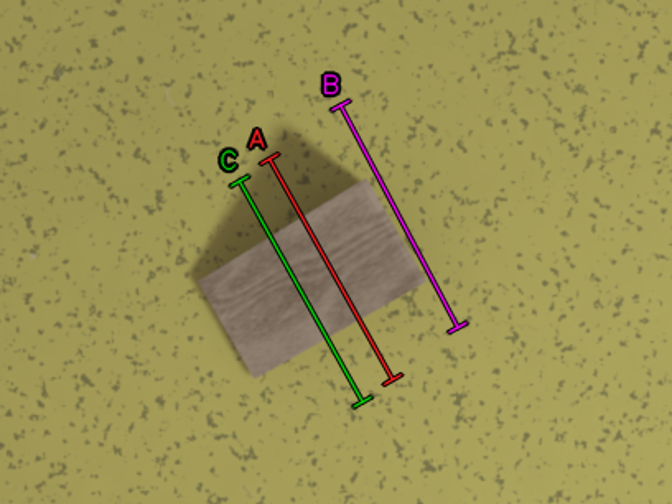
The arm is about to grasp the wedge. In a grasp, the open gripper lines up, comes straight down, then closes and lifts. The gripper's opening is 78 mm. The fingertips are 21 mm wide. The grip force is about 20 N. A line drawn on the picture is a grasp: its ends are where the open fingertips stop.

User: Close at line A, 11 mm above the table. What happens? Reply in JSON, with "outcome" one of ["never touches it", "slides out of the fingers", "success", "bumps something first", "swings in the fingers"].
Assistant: {"outcome": "success"}
